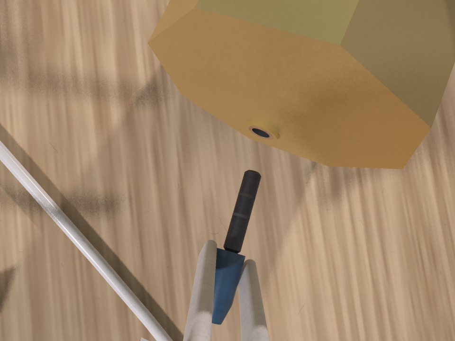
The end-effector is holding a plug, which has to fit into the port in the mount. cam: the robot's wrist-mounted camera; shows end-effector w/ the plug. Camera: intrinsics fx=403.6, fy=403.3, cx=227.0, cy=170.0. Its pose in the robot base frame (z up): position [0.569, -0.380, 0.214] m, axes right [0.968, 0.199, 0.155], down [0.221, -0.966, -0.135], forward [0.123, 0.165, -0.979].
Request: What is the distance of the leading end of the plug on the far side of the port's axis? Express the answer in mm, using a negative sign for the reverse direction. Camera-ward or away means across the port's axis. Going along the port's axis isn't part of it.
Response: 5.7
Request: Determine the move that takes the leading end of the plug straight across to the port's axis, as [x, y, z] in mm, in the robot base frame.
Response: [-4.0, 0.9, 5.1]
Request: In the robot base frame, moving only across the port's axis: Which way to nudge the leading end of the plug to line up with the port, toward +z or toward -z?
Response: +z
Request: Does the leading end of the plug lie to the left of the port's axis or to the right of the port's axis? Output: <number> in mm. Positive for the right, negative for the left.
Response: 3.4
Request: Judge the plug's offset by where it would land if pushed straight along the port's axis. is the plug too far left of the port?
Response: no
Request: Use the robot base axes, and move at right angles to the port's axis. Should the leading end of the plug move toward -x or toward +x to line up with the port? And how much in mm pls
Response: -x, 4.0 mm
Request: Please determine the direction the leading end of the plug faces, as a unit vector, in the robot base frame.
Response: [0.08, 1.00, -0.02]
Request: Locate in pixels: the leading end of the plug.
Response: (253, 171)
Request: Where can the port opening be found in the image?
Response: (260, 132)
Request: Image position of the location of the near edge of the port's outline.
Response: (261, 130)
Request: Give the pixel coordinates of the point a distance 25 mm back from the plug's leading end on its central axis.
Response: (235, 238)
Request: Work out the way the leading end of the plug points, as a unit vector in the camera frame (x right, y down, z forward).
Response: [0.28, -0.94, 0.20]
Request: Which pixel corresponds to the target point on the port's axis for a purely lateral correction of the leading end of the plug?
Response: (246, 164)
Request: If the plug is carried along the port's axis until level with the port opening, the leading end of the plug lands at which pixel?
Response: (267, 140)
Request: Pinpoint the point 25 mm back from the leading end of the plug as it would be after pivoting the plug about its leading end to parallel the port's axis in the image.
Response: (225, 234)
